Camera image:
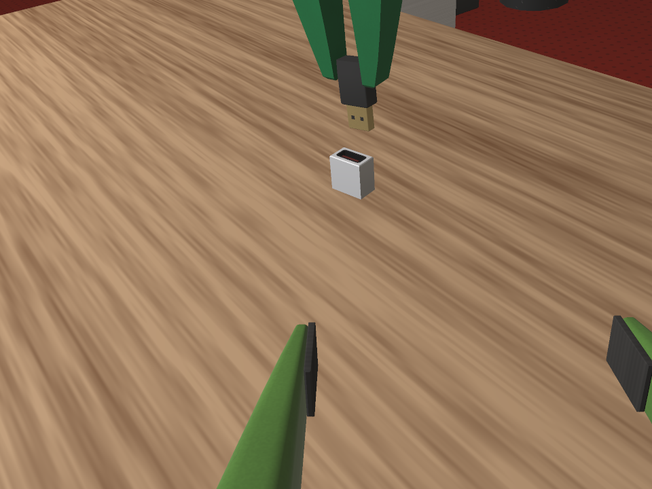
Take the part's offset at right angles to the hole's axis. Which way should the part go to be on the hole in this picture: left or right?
left

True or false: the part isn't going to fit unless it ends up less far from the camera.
True

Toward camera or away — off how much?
5.8 mm away from the camera.

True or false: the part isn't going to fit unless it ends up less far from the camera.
True

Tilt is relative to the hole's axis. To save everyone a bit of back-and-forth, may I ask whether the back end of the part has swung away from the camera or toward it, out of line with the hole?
Away

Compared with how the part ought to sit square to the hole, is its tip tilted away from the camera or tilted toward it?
Toward it

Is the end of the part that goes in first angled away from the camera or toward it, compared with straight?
toward

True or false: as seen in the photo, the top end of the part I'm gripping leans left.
True

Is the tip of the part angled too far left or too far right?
Too far right
